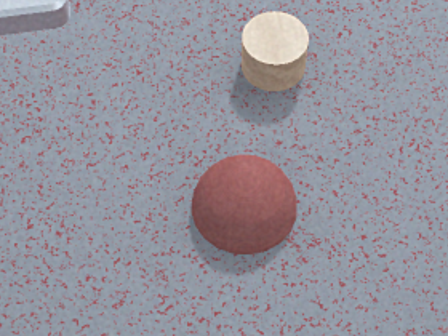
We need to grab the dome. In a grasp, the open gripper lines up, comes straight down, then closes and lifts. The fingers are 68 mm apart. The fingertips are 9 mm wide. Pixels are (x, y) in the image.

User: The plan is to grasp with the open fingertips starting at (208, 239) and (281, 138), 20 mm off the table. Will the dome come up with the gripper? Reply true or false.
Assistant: false
